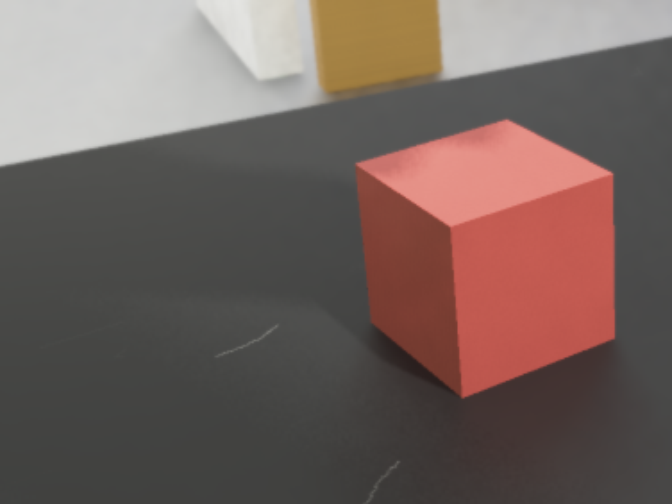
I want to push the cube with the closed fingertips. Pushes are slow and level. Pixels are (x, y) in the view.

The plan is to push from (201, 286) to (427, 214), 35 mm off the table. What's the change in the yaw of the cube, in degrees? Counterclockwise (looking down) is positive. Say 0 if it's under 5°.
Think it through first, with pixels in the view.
In the view, it goes mostly right.
The center of mass is at (485, 251). Projected to the push's height, it's at (482, 197).
The push's line passes through the center of mass.
Pushing right, through the center of mass, slides it with almost no turn.
Answer: 0
